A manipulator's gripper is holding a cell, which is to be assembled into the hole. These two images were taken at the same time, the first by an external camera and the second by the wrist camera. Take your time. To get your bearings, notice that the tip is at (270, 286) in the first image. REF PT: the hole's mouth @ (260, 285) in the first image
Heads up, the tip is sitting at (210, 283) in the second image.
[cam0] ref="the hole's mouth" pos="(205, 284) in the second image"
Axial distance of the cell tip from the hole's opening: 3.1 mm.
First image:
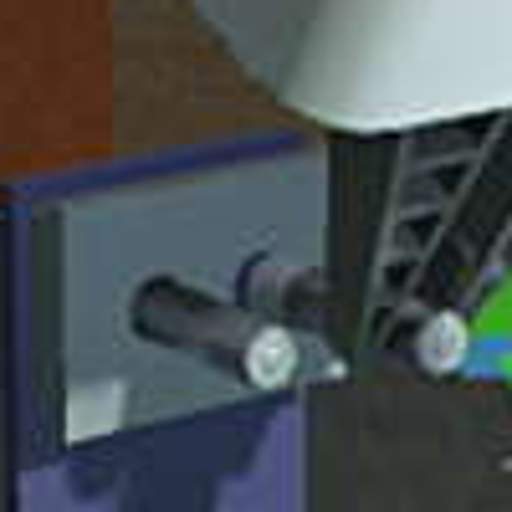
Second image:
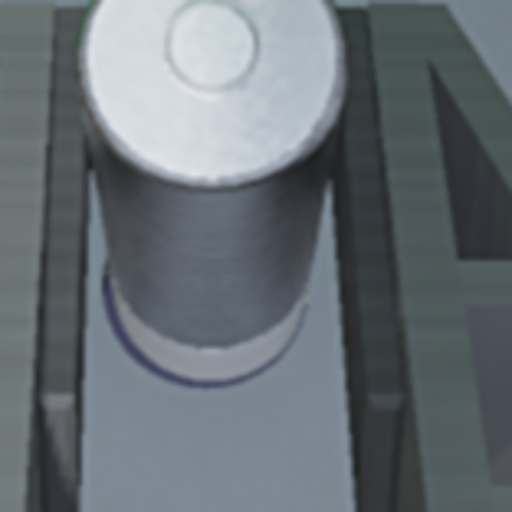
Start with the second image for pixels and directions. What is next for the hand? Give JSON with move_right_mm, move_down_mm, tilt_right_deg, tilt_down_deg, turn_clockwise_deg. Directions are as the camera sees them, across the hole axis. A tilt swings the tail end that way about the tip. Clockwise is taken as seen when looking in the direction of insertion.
{"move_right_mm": -0.2, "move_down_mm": -0.7, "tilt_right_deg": 1, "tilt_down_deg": -2, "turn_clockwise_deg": 0}
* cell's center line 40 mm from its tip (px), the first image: (426, 337)
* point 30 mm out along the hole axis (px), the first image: (372, 331)
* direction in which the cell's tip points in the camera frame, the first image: [-0.58, -0.19, 0.79]
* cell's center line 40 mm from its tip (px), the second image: (211, 83)
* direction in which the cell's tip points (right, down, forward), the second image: [0.02, 0.40, 0.92]
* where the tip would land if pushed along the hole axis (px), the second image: (209, 297)
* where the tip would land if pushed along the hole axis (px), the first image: (258, 281)
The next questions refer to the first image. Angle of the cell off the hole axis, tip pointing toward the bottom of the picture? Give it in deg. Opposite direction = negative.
2.5
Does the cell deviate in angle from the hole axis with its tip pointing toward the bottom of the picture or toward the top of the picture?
down
